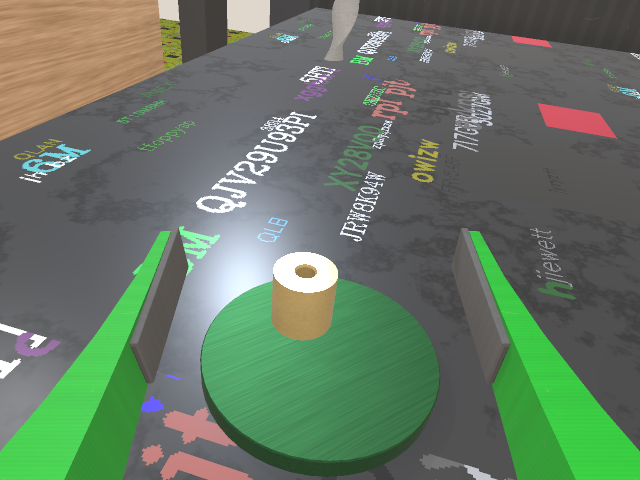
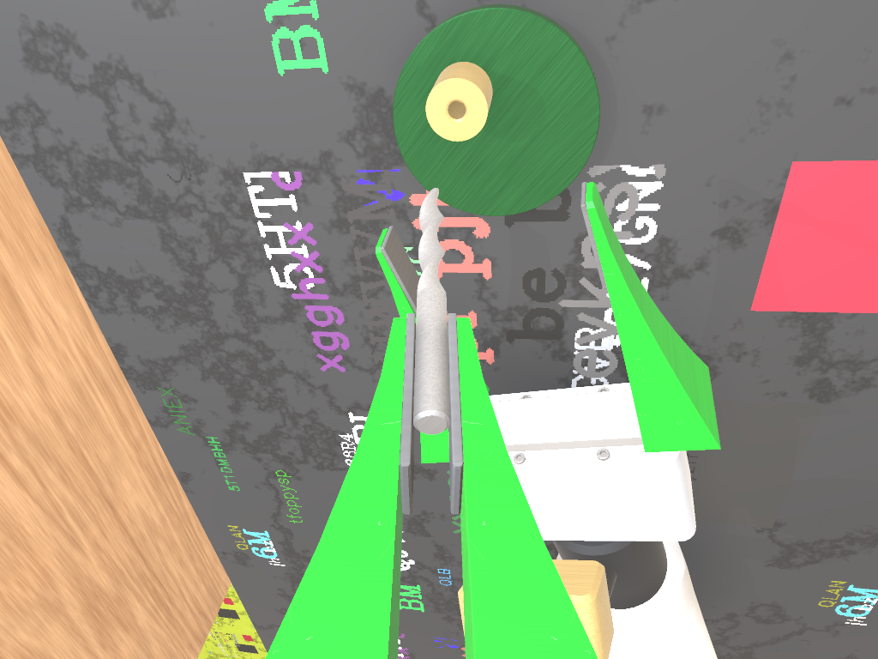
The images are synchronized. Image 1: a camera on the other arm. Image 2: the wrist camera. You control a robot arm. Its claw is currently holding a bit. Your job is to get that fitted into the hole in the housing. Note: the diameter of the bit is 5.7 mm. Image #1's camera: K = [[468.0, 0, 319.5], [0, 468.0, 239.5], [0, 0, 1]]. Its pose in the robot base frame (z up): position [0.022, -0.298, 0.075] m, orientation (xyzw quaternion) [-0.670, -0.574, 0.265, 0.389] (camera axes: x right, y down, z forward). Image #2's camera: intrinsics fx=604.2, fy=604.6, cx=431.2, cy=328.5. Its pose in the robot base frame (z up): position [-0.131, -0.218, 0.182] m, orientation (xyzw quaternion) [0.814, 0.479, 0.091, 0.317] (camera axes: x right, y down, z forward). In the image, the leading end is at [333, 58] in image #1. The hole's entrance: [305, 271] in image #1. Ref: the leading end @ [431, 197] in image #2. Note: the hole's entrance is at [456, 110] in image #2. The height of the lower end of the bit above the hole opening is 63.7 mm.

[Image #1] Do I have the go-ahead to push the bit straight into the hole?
No. Tilt the bit's back end 7.5 degrees to the left and 6.1 degrees away from the viewer, pivoting on its leading end. Shift the bit 2 mm to the left and 1 mm away from the viewer. Then push it straight in.
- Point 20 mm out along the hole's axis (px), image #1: [311, 216]
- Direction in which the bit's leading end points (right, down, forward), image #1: [-0.22, 0.74, 0.64]
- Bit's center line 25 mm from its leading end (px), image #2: [431, 256]
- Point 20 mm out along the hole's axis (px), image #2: [448, 132]
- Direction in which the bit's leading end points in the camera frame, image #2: [0.00, -0.66, 0.75]
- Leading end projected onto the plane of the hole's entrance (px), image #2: [462, 111]
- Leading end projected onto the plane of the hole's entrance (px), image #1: [311, 273]
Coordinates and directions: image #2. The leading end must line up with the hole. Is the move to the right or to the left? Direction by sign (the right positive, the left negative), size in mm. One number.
-2
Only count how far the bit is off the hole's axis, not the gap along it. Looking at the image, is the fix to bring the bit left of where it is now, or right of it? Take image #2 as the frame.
The fix is to bring it left.
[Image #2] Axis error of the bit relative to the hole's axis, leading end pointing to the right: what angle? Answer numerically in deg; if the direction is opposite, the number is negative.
-9.6
